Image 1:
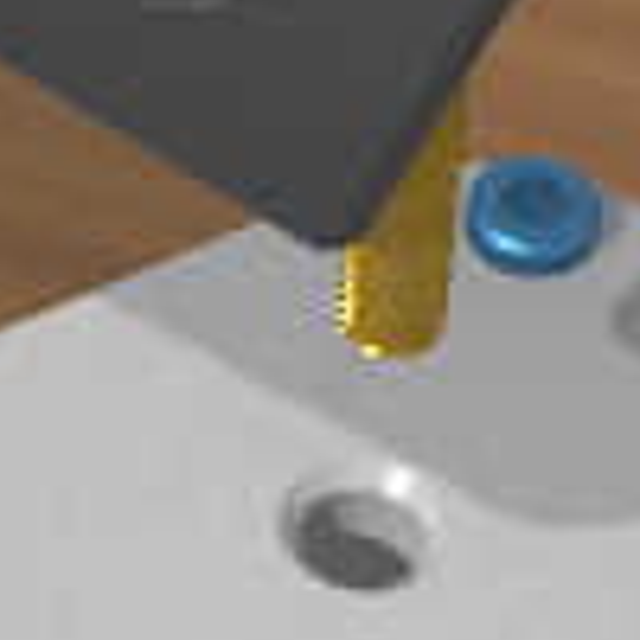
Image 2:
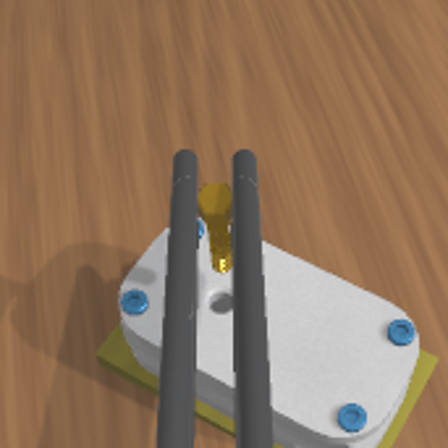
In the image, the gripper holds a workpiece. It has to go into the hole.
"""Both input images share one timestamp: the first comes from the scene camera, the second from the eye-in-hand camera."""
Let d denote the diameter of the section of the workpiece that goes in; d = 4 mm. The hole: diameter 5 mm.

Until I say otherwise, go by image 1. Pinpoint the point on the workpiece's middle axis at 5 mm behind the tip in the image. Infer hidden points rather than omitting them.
(400, 230)
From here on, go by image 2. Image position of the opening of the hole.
(220, 300)
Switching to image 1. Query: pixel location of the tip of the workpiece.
(390, 321)
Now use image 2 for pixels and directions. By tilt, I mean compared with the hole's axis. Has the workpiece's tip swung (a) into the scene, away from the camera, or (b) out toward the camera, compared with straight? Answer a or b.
a
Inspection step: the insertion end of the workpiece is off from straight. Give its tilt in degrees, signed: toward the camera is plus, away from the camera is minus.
-2°
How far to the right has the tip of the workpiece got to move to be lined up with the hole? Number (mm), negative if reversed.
-0.9
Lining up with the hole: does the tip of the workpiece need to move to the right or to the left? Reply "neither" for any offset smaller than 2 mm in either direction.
neither
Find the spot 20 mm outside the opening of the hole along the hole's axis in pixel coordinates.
(215, 244)
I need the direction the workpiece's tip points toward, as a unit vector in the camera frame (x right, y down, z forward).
[0.06, 0.54, 0.84]
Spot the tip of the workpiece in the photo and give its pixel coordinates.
(222, 264)
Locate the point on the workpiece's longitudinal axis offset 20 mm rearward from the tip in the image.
(215, 204)
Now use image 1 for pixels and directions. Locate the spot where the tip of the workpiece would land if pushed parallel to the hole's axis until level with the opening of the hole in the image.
(354, 542)
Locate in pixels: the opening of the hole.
(364, 525)
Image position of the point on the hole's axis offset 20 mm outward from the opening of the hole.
(421, 183)
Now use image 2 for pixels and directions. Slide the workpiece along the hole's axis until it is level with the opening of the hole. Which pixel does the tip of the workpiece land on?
(225, 300)
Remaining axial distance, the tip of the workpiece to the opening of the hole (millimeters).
13.2 mm
